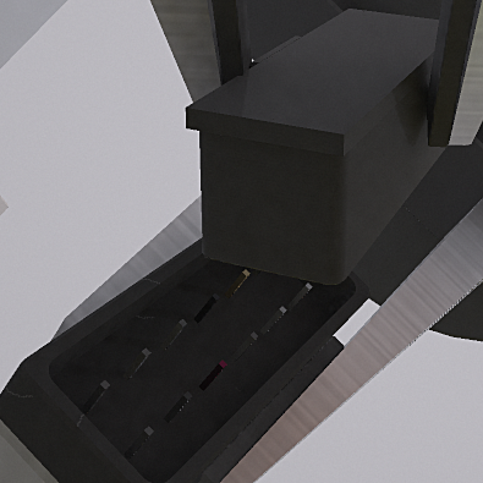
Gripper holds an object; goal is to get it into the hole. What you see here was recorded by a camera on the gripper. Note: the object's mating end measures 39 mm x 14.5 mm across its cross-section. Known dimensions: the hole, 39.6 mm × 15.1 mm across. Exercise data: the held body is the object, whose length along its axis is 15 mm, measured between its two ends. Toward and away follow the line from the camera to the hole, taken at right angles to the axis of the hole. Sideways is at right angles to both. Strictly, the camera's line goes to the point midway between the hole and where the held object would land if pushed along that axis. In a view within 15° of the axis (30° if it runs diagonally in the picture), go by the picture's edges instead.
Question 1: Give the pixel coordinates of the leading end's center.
[342, 191]
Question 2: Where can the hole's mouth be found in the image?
[225, 321]
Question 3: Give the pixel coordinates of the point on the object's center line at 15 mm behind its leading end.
[347, 62]
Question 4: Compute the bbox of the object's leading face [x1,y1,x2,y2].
[196, 124, 451, 289]
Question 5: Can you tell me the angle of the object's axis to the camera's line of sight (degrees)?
65°
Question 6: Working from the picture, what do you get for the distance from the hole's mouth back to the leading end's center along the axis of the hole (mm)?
13.4 mm
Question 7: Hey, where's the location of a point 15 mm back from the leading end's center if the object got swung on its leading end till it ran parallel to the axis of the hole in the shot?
[420, 100]
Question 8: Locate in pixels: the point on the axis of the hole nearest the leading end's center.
[288, 247]
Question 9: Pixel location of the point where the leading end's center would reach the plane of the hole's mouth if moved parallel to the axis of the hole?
[283, 262]
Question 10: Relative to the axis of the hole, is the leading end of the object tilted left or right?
right
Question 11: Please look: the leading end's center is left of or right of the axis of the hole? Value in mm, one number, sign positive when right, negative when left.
+0.6
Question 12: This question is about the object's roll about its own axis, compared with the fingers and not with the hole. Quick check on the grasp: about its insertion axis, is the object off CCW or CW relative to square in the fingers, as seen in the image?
CW
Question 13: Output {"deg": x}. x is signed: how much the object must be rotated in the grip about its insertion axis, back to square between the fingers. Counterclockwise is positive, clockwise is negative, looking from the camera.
{"deg": 21}
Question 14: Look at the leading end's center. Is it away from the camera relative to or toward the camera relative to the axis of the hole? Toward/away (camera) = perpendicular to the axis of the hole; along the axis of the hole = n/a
away
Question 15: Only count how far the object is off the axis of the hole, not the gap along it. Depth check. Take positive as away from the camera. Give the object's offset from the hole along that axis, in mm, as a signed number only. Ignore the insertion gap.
+13.1
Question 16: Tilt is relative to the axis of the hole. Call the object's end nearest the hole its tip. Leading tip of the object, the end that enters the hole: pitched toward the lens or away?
Toward the lens
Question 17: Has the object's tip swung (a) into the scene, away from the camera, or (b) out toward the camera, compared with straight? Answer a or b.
b
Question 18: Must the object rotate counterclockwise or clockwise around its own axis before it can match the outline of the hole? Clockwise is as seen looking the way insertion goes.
clockwise
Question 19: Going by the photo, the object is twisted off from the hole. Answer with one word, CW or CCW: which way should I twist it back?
CW
